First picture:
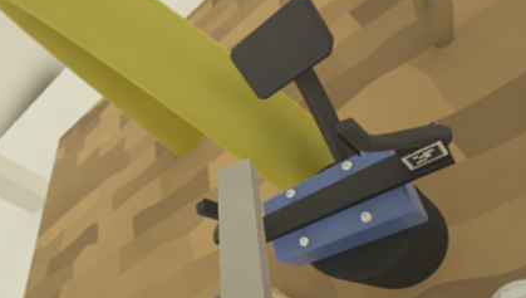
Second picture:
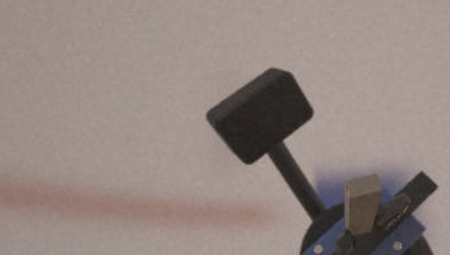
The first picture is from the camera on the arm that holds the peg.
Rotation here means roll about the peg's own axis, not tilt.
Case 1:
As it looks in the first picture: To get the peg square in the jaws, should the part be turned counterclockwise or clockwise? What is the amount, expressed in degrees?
clockwise, 28.2°
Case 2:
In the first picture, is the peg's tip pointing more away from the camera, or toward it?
away
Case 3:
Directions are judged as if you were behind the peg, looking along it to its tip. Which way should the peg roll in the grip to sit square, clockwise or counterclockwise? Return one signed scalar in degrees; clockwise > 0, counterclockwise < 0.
28.2
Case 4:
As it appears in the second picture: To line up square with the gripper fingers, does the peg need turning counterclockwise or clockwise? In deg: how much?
counterclockwise, 28.2°
